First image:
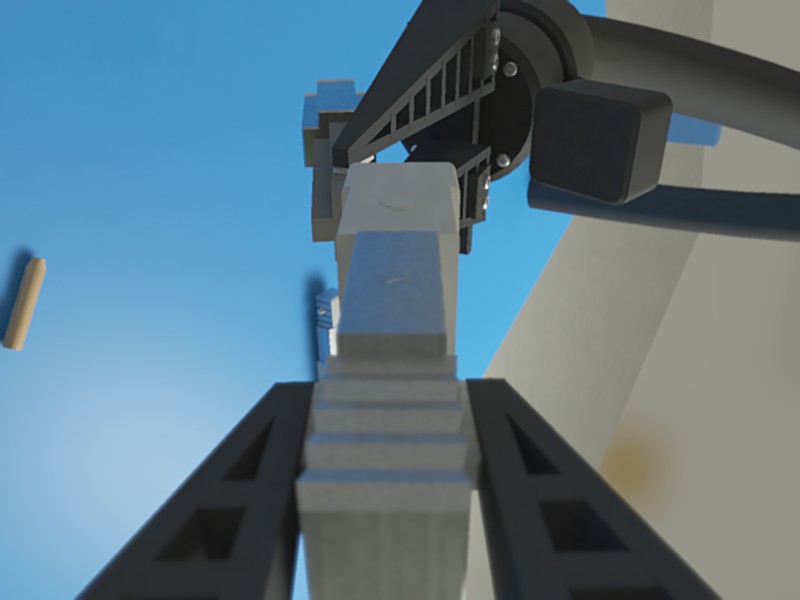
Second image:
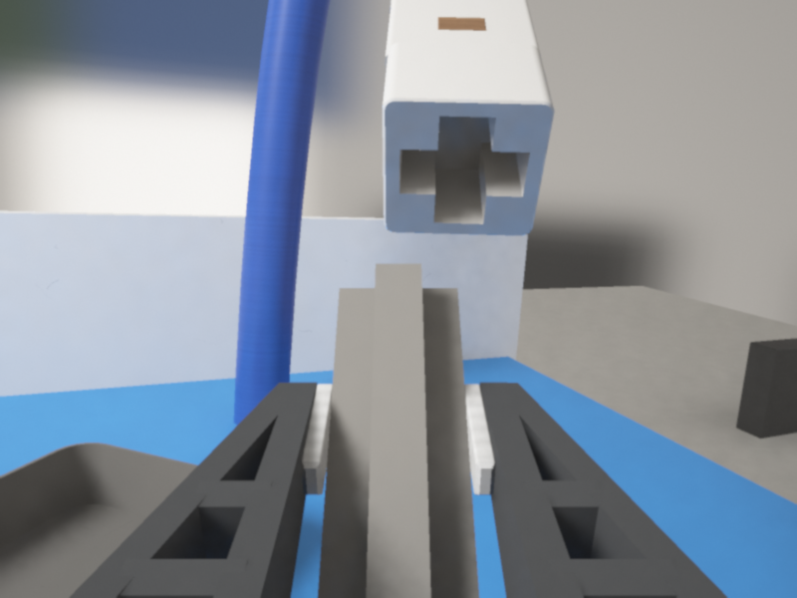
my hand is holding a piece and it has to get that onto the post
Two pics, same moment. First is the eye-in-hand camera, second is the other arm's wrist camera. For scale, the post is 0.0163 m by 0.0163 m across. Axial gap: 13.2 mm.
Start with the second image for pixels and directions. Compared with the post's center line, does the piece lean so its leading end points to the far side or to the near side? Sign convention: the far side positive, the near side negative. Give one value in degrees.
-7
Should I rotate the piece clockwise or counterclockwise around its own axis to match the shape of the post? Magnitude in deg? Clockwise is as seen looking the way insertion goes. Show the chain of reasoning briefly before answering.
Across its leading end, its midline runs from [383, 171] to [542, 175]
Matched to the post, that would run from [383, 171] to [542, 175]
So it's rolled about 0°
=> 0°
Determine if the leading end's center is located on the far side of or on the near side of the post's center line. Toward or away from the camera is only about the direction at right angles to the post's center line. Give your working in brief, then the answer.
The second image: leading end at [462, 173], post at [398, 301]
The first image: leading end at [402, 212], post at [346, 229]
Let g be the gap along the axis, d the offset away from the second image's camera, and s the offset to the right in the second image
s ≈ 9.7 mm
In the second image it looks 17.8 mm out along the axis: 0.79 g - 0.61 d + 0.04 s = 17.8
In the first image it looks 12.3 mm across the axis (right is positive): -1.0 d + 0.1 s = 12.3
Solving: g = 13.3 mm, d = -11.3 mm
=> near side
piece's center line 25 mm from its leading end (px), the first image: [400, 259]
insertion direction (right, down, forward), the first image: [-0.10, -0.49, 0.87]
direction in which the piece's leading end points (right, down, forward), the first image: [0.02, -0.46, 0.89]
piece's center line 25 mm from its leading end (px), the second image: [458, 86]
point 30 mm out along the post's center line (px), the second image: [398, 160]
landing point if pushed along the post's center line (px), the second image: [468, 243]
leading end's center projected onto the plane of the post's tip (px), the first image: [396, 191]
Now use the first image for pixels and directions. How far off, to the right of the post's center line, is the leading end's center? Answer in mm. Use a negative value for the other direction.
+13.1
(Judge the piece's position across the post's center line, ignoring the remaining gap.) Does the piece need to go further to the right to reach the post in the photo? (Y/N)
N
